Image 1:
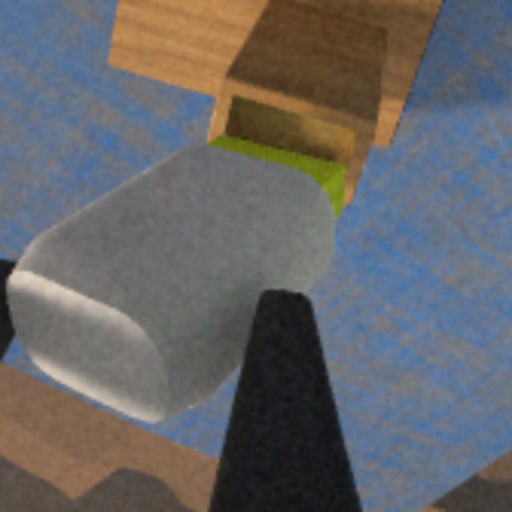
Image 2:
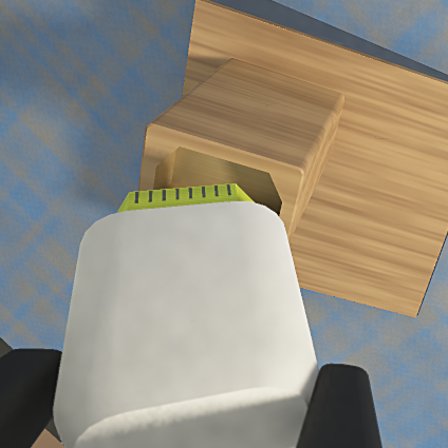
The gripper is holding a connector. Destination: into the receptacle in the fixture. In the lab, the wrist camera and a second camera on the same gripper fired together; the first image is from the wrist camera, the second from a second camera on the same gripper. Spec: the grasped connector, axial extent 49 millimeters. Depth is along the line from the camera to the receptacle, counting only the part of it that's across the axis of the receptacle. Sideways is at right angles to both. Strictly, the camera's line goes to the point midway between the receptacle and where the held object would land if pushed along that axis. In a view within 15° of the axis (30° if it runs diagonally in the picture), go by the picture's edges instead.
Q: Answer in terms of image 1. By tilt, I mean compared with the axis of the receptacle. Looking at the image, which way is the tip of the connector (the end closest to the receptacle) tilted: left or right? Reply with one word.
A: right
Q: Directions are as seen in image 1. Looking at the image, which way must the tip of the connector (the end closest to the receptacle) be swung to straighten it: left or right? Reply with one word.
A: left
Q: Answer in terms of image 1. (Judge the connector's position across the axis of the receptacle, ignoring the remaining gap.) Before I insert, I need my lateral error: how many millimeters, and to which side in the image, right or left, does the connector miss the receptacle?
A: 1 mm, right
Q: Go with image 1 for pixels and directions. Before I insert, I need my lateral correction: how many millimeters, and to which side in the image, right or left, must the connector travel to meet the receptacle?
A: 1 mm, left
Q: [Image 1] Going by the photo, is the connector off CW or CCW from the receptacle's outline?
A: It's off 14.0° CCW.
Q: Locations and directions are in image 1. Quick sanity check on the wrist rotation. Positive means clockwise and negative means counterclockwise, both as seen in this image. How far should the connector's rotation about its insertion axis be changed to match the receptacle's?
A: 14.0°
